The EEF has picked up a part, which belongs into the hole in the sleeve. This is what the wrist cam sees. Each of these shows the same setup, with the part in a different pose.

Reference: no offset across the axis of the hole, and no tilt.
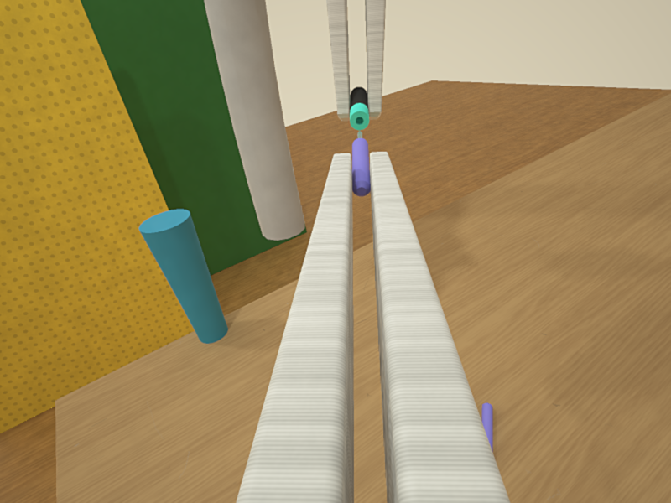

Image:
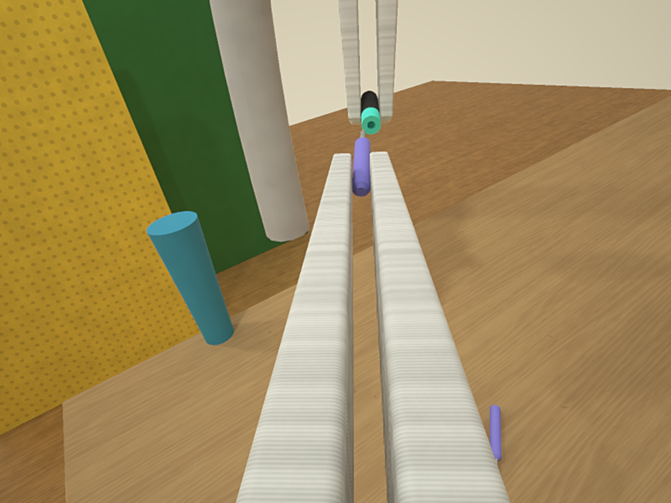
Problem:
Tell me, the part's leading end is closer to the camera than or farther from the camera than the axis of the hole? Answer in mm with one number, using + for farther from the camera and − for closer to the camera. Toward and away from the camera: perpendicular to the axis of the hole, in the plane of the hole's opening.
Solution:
-3.1

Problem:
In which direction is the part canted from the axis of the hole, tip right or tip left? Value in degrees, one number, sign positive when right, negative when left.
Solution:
2

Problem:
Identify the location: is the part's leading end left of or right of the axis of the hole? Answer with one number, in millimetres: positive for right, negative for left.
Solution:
-3.9

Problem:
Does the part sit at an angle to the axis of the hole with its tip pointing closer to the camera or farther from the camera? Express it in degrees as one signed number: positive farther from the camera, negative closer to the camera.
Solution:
-1

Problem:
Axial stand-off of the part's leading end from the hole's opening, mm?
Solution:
11.3 mm

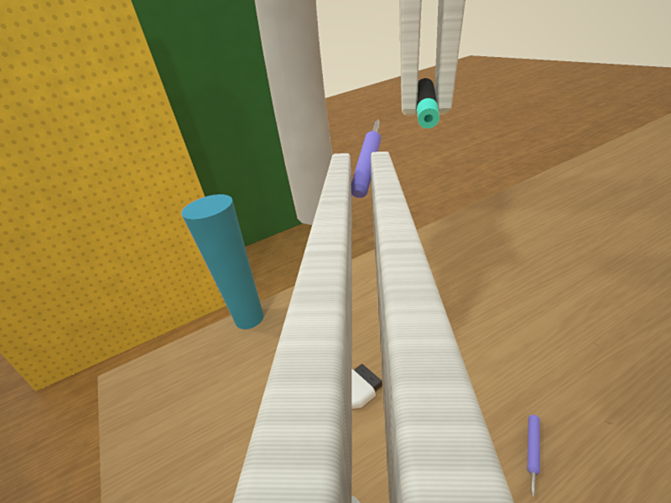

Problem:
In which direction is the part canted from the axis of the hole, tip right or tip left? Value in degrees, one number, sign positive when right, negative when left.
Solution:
7

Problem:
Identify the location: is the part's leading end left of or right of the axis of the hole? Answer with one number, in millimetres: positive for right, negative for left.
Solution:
-21.9

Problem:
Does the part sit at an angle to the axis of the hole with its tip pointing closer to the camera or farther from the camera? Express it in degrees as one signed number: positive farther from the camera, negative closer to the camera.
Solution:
-4

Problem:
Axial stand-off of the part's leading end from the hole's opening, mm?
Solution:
0.7 mm

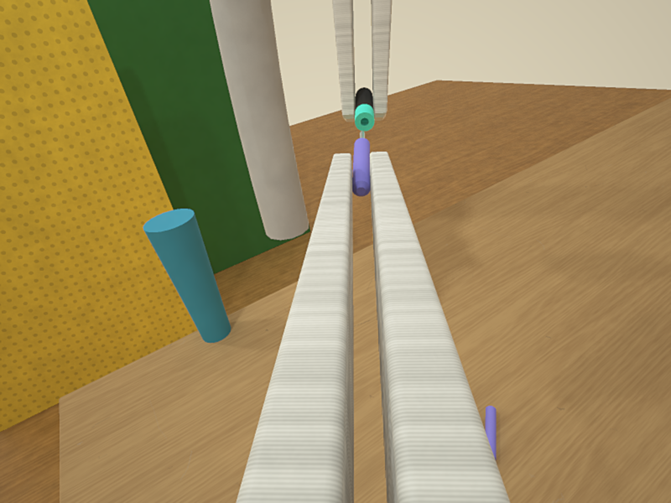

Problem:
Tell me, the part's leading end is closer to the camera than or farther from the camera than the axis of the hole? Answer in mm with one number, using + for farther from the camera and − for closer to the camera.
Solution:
-0.3

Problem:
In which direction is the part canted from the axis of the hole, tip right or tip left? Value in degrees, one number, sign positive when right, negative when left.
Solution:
1

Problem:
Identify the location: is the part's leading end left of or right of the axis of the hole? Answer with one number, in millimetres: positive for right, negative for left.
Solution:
-1.1

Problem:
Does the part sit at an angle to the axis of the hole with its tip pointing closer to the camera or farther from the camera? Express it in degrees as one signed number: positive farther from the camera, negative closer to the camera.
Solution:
0

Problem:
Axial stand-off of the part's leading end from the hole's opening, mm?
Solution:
10.4 mm

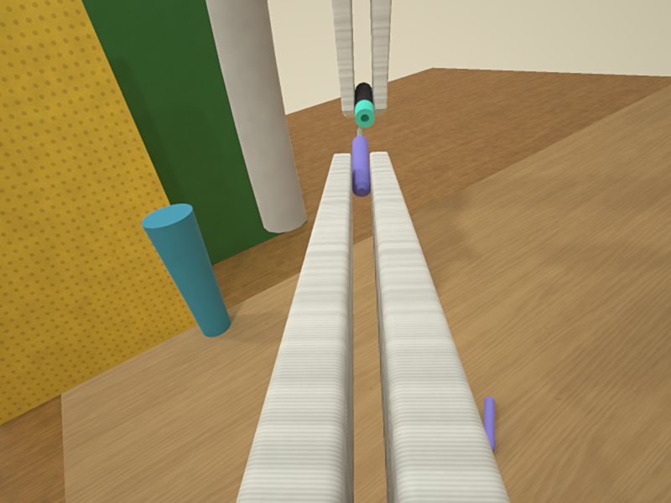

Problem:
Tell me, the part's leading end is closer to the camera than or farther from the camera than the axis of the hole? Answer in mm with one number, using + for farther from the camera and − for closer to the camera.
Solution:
-0.5

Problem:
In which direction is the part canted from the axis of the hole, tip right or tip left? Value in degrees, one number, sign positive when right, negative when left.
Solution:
0

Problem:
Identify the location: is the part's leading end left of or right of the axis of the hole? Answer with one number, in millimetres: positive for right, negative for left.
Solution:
-2.7

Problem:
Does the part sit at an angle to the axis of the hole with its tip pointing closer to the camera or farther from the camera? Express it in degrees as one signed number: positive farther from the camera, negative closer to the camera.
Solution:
-1

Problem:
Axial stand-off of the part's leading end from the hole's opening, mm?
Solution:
10.7 mm

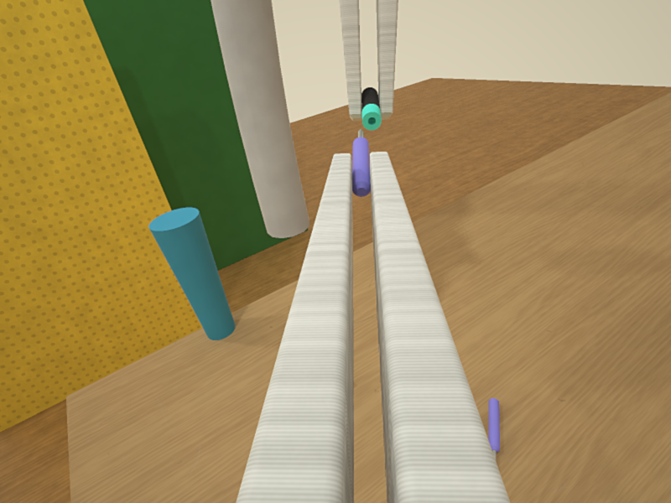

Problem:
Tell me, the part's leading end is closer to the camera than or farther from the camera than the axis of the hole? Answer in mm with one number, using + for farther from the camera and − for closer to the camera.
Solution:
-3.0

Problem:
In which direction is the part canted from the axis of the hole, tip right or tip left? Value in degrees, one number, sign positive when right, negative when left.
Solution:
0

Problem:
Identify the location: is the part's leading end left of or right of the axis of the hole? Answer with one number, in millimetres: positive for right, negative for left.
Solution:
-5.5

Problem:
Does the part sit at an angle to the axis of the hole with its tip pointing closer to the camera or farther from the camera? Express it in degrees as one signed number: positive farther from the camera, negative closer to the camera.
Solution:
-1

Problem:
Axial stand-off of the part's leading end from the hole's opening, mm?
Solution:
15.1 mm

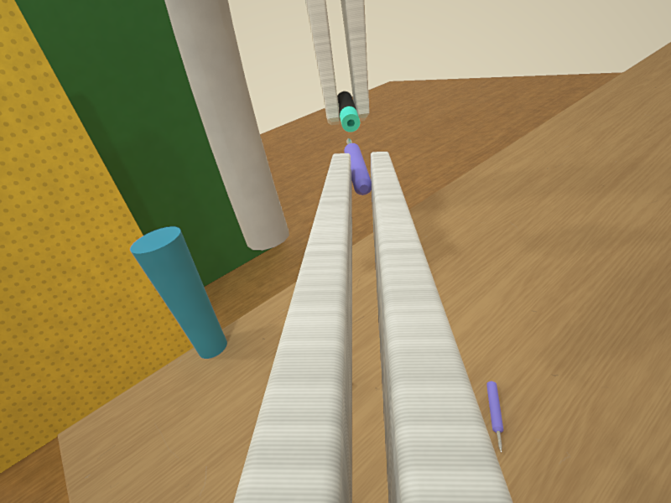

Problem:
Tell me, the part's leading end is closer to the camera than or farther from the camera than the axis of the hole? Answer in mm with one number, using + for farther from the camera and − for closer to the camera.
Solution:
-1.5

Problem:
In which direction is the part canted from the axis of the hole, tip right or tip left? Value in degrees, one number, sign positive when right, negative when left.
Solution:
-1

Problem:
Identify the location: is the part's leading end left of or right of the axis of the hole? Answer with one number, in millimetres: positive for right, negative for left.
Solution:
-3.1

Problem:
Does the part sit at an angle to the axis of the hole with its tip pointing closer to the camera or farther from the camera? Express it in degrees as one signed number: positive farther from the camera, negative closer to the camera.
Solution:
4

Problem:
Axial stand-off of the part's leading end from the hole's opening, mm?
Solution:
19.8 mm

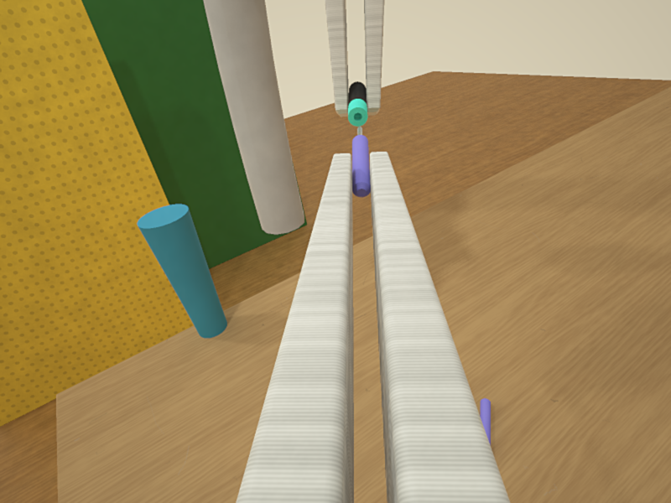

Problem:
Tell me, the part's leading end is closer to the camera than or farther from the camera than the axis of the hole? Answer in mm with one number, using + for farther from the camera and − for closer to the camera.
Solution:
-0.2

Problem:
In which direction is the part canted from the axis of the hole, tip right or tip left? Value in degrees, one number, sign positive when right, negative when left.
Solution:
0

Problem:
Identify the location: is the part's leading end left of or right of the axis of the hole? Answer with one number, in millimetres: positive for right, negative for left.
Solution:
0.8

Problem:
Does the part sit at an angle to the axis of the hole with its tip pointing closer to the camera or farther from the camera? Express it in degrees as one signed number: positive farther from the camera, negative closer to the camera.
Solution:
-2

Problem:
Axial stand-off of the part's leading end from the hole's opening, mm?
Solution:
10.5 mm
